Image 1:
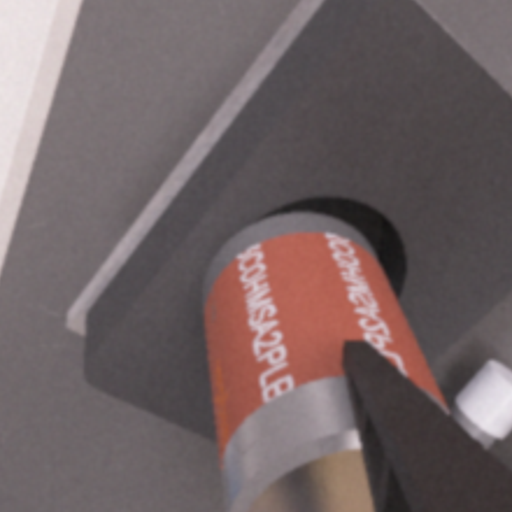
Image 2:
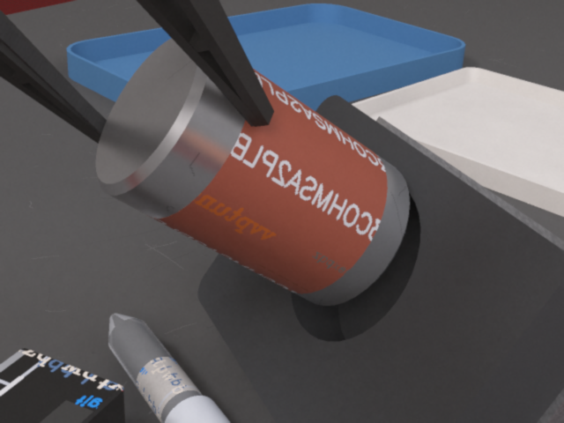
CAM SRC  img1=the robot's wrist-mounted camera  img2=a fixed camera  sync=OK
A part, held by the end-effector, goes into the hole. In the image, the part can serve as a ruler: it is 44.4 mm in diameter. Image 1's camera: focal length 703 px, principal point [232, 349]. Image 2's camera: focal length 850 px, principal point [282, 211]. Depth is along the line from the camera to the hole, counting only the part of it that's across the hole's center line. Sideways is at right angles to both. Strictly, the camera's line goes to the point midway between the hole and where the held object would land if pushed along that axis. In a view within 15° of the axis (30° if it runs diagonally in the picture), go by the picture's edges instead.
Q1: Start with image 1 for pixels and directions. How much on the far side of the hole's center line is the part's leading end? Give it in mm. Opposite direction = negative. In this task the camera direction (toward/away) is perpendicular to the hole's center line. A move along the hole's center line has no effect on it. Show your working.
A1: Image 1: leading end at [290, 288], hole at [313, 284]
Image 2: leading end at [353, 235], hole at [351, 257]
Let g be the gap along the axis, d the offset away from image 1's camera, and s the offset to the right in image 1
s ≈ -5.7 mm
In image 1 it looks -1.6 mm out along the axis: 0.59 g + 0.81 d + 0.02 s = -1.6
In image 2 it looks -5.8 mm across the axis (down is positive): 0.75 d + 0.66 s = -5.8
Solving: g = 1.2 mm, d = -2.7 mm
Final answer: -2.7

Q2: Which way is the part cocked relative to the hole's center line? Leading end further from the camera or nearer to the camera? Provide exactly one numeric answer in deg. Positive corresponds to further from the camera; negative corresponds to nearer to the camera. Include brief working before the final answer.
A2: Leading end at [290, 288]
50 mm back along its center line: [330, 432]
If it were straight, that would be at [343, 427]
The difference has a component of 0.9 px further from the camera
At about 3.47 px/mm, that's 0.9 / 3.47 = 0.3 mm
Its back end leans asin(0.3 / 50) = 0° that way
Final answer: 0

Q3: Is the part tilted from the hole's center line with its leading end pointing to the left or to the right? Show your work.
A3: Leading end at [290, 288]
50 mm back along its center line: [330, 432]
If it were straight, that would be at [343, 427]
The difference has a component of 13.9 px to the left
At about 5.12 px/mm, that's 13.9 / 5.12 = 2.7 mm
Its back end leans asin(2.7 / 50) = 3° that way, so its leading end points to the right
Final answer: right
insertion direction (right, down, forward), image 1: [-0.14, -0.61, 0.78]
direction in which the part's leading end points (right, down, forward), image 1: [-0.10, -0.64, 0.77]
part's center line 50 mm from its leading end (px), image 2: [216, 151]
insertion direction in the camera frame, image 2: [0.72, 0.39, 0.57]
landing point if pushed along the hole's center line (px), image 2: [356, 236]
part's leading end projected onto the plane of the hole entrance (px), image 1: [289, 285]
